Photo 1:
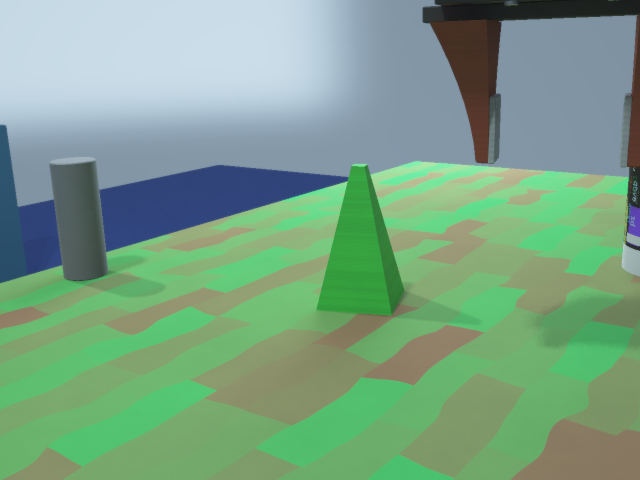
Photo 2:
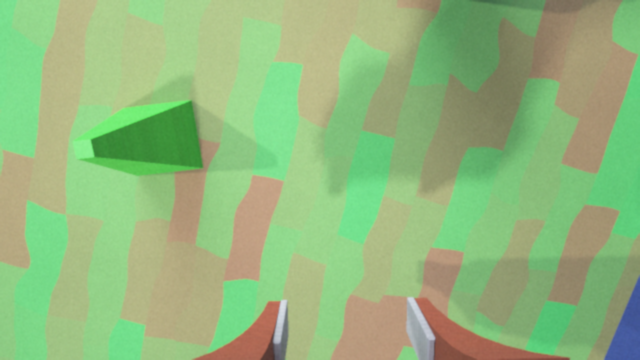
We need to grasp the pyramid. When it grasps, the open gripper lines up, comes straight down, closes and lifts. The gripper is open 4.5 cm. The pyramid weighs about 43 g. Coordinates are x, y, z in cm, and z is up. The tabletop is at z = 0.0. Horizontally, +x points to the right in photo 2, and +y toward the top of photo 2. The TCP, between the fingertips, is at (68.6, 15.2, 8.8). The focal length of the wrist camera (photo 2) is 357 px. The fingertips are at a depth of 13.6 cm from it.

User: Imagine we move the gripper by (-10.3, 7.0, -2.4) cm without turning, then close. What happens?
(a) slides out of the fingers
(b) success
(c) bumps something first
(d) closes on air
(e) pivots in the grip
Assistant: b

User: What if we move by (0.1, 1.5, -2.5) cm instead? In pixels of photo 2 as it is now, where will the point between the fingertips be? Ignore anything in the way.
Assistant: (344, 252)

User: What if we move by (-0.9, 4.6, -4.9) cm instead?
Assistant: (322, 176)

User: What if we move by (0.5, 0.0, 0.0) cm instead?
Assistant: (360, 315)

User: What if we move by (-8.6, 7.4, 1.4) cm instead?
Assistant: (71, 118)

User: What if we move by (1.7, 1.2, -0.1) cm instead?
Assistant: (393, 284)

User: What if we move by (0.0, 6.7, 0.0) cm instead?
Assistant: (349, 137)

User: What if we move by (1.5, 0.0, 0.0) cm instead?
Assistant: (387, 314)
